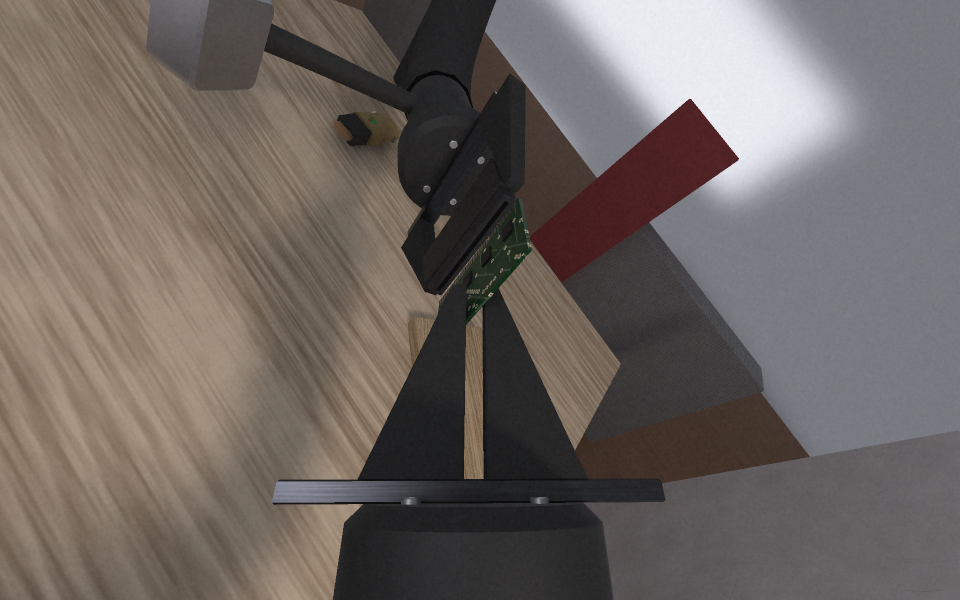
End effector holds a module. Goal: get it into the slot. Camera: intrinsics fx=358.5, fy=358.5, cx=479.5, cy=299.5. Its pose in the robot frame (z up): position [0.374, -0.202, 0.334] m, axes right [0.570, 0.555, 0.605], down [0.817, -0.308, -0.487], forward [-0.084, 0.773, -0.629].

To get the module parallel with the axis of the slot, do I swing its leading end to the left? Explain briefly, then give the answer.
Leading end at [475, 255]
30 mm back along its center line: [475, 302]
If it were straight, that would be at [488, 308]
The difference has a component of 11.0 px to the left
At about 2.67 px/mm, that's 11.0 / 2.67 = 4.1 mm
Its back end leans asin(4.1 / 30) = 8° that way, so its leading end points to the right
=> yes

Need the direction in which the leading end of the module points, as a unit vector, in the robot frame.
[-0.61, 0.78, -0.15]

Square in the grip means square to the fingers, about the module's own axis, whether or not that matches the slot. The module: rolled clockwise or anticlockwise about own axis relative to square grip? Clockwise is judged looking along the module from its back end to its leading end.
clockwise

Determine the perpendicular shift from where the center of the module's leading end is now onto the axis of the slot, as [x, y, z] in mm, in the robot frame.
[7.5, 5.9, -12.7]

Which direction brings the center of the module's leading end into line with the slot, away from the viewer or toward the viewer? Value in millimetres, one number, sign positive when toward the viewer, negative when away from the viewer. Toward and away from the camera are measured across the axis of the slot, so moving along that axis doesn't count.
-15.6

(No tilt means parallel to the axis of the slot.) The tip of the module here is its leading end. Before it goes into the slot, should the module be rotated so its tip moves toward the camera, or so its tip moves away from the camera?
It should be rotated so its tip moves toward the camera.

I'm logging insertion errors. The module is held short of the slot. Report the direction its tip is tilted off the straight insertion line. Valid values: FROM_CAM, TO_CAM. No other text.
FROM_CAM

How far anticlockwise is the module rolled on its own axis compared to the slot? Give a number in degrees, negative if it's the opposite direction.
+1

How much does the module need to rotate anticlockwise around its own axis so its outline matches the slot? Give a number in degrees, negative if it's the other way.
-1

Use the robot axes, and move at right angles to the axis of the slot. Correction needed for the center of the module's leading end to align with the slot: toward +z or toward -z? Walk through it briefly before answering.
Move to the right ≈ -2.6 mm, along [0.37, 0.60, 0.70]
Move away from the viewer ≈ 15.6 mm, along [0.54, 0.48, -0.69]
z: -2.6 × 0.7 + 15.6 × -0.69 = -12.6 mm
=> -z

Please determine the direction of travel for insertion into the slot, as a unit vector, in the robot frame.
[-0.75, 0.64, -0.15]
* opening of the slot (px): [469, 251]
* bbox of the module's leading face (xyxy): [440, 199, 520, 300]
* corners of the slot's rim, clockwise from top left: [504, 201], [508, 204], [440, 291], [436, 289]
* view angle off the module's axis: 35°
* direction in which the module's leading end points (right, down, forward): [-0.01, -0.67, 0.74]
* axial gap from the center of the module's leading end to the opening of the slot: 21.6 mm
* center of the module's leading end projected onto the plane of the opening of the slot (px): [468, 225]
